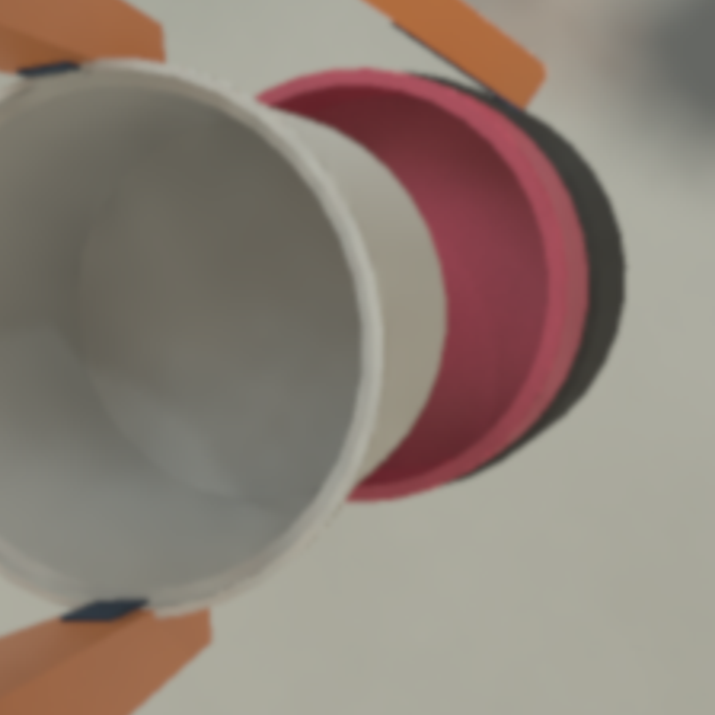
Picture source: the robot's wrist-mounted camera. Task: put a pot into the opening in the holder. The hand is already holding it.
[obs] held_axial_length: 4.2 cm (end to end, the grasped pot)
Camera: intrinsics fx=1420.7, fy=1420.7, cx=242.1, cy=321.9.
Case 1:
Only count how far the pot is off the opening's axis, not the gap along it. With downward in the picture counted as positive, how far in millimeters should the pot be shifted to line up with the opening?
-1.7 mm
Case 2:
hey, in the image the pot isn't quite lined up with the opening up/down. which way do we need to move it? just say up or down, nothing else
up
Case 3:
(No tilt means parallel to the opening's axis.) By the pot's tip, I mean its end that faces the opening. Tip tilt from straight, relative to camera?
2° away from the camera.
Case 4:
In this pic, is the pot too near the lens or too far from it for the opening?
Too far
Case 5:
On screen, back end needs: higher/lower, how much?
Higher, 2°
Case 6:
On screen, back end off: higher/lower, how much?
Lower, 2°
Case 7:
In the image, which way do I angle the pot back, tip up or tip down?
Tip down
